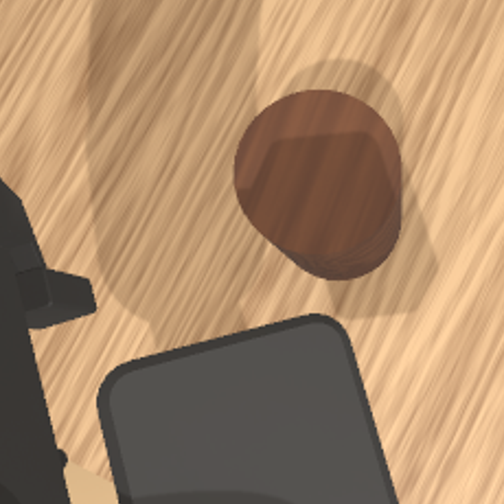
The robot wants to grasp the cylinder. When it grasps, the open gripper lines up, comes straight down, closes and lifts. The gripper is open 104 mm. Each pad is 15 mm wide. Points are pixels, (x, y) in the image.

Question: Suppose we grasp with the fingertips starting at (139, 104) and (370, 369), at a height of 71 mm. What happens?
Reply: It slips out as the fingers close.
